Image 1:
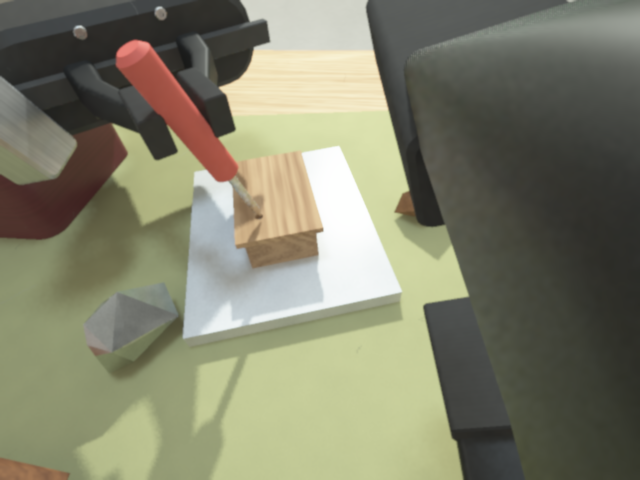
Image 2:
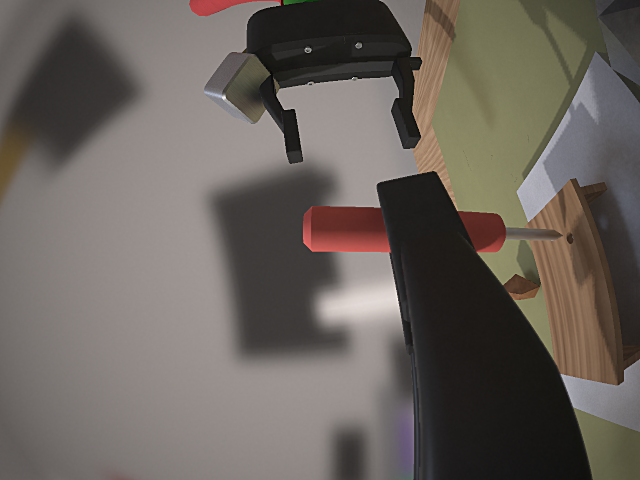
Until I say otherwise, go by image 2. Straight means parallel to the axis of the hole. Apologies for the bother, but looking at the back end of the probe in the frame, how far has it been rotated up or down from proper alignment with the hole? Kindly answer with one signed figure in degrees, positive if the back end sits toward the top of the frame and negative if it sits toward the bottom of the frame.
+10°
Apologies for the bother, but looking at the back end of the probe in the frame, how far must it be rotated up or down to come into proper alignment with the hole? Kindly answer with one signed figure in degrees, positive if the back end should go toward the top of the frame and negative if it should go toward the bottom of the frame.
-10°
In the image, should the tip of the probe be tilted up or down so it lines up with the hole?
up
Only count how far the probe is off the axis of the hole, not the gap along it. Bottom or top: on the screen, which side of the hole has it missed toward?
top
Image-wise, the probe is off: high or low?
High
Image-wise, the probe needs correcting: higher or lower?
Lower
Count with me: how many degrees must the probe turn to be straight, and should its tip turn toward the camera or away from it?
14 degrees, toward the camera.
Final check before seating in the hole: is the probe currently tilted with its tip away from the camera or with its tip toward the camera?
It is tilted with its tip 14° away from the camera.
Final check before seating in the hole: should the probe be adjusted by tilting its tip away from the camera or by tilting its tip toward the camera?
It should be adjusted by tilting its tip 14° toward the camera.
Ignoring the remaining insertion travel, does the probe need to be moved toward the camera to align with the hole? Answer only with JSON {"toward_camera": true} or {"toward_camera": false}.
{"toward_camera": true}
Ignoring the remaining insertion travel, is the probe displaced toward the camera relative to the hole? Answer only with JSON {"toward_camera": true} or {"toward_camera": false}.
{"toward_camera": false}
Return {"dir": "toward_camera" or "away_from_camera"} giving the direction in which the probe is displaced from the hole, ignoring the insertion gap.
{"dir": "away_from_camera"}
